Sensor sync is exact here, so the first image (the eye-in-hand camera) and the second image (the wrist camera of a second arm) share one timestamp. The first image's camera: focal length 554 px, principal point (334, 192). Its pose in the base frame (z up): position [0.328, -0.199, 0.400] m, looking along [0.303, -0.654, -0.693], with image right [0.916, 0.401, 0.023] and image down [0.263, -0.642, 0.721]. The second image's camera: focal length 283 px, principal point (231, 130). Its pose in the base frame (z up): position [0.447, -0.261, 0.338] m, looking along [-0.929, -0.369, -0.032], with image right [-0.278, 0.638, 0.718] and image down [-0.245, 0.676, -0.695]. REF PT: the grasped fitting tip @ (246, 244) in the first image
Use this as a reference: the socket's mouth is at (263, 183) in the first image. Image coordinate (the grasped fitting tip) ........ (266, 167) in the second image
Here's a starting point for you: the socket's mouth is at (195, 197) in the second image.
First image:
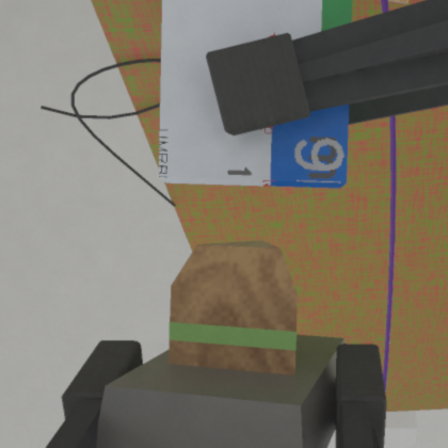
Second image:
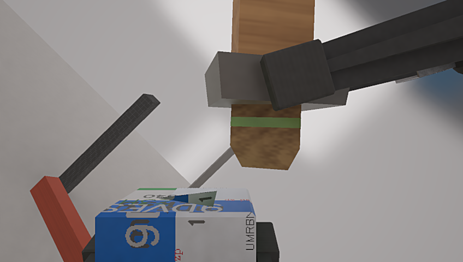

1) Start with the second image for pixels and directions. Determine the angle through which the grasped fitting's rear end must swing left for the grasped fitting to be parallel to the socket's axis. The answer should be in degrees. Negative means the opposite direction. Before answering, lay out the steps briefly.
Tip at (266, 167)
50 mm back along its center line: (271, 26)
If it were straight, that would be at (266, 26)
The difference has a component of 4.7 px right
At about 2.82 px/mm, that's 4.7 / 2.82 = 1.7 mm
Its rear end leans asin(1.7 / 50) = 2° that way, so its tip points left
So: 2

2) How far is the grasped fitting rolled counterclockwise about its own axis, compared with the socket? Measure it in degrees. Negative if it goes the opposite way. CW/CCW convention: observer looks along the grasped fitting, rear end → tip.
11

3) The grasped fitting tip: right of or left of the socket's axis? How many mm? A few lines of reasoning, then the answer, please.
Tip at (266, 167), socket at (195, 197)
Gap along the axis ≈ 10.9 mm
Pushed straight in, it lands at (266, 197)
Its miss has a component of 71.1 px right
Scale that way ≈ 2.82 px/mm
Offset = 71.1 / 2.82 = 25.2 mm
So: right, 25.2 mm

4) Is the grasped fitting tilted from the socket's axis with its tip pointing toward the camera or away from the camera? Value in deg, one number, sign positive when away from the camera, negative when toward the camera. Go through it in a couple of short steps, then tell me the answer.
Tip at (266, 167)
50 mm back along its center line: (271, 26)
If it were straight, that would be at (266, 26)
The difference has a component of 0.1 px toward the camera
At about 1.11 px/mm, that's 0.1 / 1.11 = 0.1 mm
Its rear end leans asin(0.1 / 50) = 0° that way
So: 0
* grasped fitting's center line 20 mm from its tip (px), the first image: (243, 349)
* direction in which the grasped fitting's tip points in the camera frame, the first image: [0.03, -1.00, 0.00]
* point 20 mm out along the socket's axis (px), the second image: (195, 141)
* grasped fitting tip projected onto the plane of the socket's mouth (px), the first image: (248, 186)

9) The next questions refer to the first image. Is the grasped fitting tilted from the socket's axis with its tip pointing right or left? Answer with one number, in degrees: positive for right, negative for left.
0
